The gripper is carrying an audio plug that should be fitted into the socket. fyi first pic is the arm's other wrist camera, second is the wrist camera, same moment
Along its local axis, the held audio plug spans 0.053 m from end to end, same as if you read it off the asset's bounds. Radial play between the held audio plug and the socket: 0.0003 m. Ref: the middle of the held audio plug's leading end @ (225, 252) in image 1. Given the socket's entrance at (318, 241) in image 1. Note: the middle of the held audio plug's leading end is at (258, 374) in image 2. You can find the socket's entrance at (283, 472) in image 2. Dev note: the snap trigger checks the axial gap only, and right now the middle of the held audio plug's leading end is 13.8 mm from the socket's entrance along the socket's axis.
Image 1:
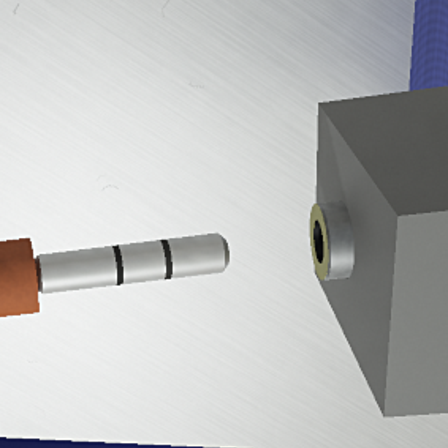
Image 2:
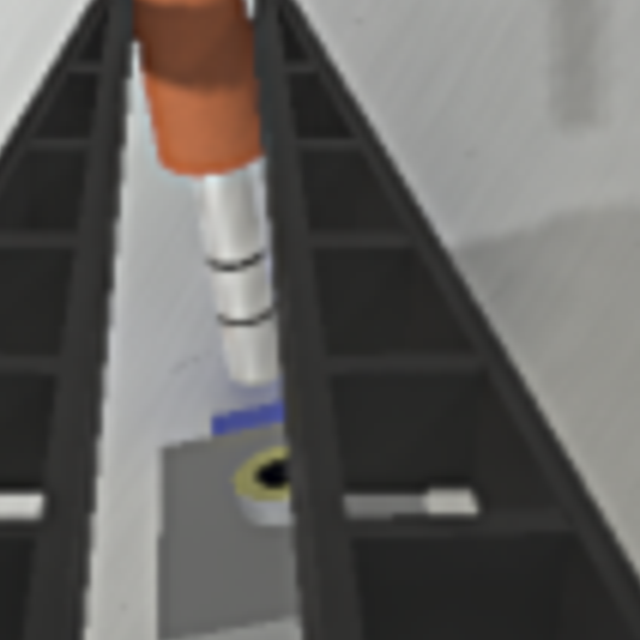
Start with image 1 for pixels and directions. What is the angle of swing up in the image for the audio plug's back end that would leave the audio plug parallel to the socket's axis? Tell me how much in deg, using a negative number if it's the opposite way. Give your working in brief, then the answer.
Tip at (225, 252)
30 mm back along its center line: (34, 275)
If it were straight, that would be at (34, 271)
The difference has a component of 3.2 px down in the image
At about 6.21 px/mm, that's 3.2 / 6.21 = 0.5 mm
Its back end leans asin(0.5 / 30) = 1° that way, so its tip points up in the image
Final answer: 1
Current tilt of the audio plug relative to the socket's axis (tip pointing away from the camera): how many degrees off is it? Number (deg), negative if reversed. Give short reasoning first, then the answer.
If it were straight, the audio plug would be seen about 83° from end-on
It's seen about 75° from end-on
Its back end leans 83 - 75 = 8° closer to the camera, so its tip points farther from the camera
Final answer: 8
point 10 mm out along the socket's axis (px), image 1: (250, 248)
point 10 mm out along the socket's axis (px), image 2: (265, 401)
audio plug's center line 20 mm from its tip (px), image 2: (230, 227)
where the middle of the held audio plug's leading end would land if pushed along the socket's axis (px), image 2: (282, 473)
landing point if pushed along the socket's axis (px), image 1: (318, 242)
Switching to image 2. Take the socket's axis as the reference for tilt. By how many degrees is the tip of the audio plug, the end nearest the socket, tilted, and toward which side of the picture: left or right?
2° to the left
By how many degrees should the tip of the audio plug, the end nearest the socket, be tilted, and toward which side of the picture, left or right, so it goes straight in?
2° to the right
